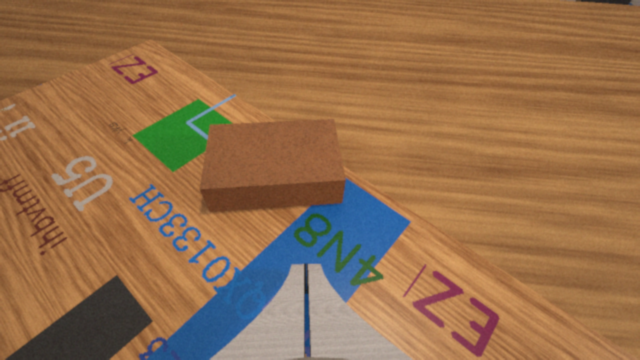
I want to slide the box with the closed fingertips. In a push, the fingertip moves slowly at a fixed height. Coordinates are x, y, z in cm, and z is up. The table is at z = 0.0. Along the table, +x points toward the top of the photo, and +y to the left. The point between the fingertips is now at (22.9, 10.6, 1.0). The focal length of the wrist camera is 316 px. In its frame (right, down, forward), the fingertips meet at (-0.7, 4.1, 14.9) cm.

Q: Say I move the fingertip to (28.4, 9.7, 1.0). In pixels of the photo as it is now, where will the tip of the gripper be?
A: (324, 176)

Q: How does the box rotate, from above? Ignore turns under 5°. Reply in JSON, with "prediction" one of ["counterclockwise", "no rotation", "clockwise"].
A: {"prediction": "counterclockwise"}
